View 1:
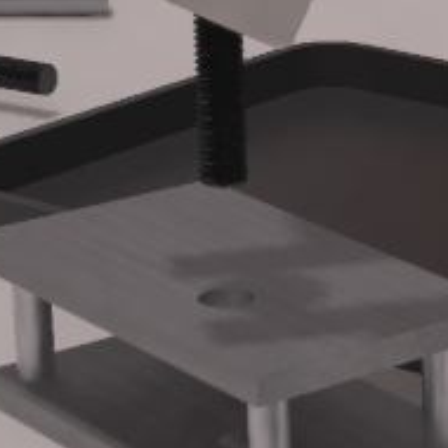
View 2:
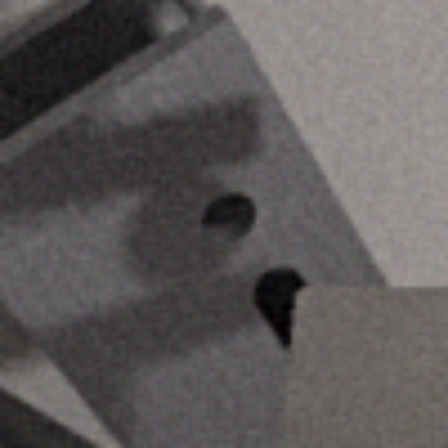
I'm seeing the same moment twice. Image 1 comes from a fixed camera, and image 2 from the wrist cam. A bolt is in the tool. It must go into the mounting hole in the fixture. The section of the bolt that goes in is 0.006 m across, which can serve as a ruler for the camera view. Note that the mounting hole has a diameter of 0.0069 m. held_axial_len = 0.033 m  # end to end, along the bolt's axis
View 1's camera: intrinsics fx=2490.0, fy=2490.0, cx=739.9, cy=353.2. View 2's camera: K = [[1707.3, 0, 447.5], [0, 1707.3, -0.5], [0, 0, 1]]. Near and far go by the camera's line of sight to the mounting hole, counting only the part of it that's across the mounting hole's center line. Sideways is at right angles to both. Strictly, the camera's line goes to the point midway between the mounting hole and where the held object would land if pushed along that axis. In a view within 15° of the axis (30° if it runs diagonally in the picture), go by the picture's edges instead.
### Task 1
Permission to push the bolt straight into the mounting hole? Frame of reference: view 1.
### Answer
Yes. It's lined up and straight, so push it straight in.
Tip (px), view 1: (223, 181)
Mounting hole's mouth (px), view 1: (225, 298)
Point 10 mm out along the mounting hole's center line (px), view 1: (223, 221)
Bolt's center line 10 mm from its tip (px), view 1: (220, 101)
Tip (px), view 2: (276, 287)
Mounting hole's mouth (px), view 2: (228, 218)
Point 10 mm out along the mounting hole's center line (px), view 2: (260, 264)
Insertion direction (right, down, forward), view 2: [-0.45, -0.40, 0.80]
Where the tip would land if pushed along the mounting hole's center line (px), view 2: (227, 216)
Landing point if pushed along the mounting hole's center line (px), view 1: (227, 298)
